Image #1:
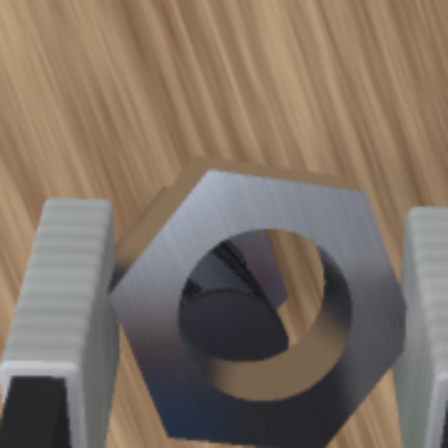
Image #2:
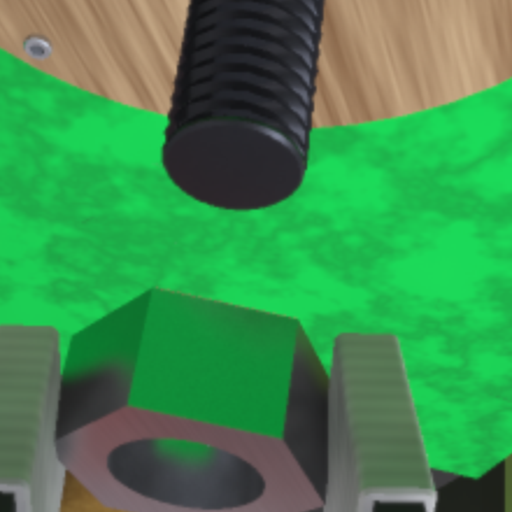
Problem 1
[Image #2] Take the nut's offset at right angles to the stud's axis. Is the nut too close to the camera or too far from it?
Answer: Too far
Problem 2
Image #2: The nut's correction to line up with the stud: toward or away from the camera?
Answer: Toward
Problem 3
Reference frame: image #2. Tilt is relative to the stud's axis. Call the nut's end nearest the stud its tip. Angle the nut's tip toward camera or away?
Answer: toward
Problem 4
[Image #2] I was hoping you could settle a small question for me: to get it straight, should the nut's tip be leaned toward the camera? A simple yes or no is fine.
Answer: Yes
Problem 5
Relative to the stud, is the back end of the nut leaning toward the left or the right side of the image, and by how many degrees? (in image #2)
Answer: Toward the left side, 1.8 degrees
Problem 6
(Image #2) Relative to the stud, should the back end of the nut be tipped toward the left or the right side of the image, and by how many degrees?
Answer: Toward the right side, 1.8 degrees
